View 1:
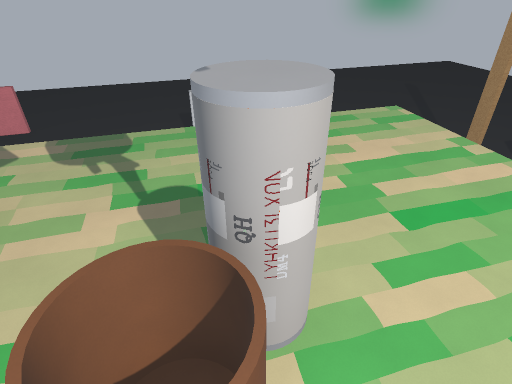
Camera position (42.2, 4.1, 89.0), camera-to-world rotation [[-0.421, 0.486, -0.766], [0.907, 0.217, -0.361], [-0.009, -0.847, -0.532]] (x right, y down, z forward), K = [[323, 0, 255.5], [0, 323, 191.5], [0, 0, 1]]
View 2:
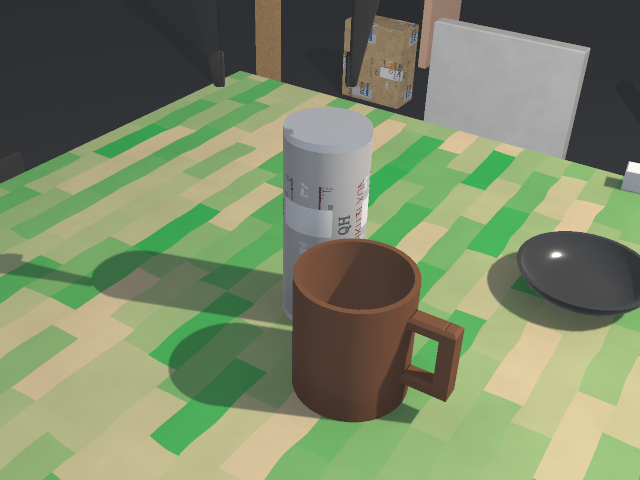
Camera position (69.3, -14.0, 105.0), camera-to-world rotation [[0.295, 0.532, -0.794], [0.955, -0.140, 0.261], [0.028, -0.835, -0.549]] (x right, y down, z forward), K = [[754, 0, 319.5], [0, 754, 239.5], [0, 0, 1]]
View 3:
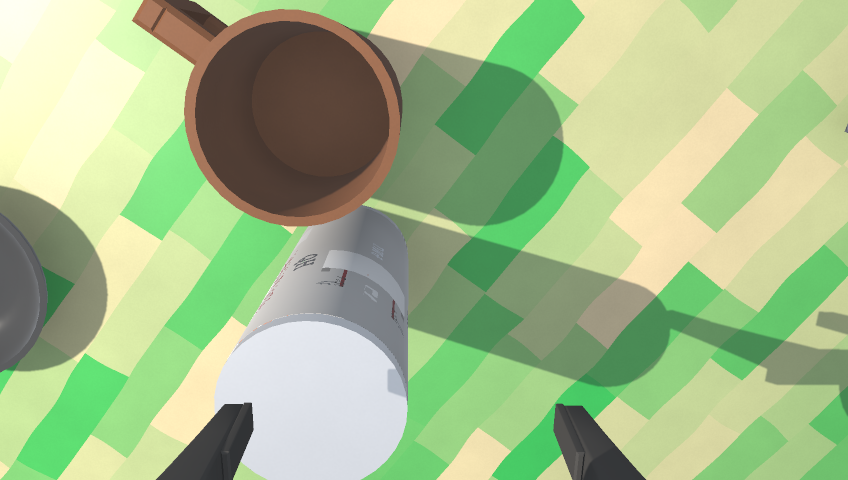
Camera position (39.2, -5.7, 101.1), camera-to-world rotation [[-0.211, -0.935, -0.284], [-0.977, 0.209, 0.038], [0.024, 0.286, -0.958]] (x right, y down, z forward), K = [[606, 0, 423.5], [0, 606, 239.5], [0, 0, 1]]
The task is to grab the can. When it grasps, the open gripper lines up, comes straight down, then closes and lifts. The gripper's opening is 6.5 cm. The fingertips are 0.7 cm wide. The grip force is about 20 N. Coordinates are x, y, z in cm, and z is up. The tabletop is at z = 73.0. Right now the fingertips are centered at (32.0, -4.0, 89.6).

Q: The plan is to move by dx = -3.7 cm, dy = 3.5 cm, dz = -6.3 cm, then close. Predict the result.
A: A finger catches its edge, and pushes it aside.
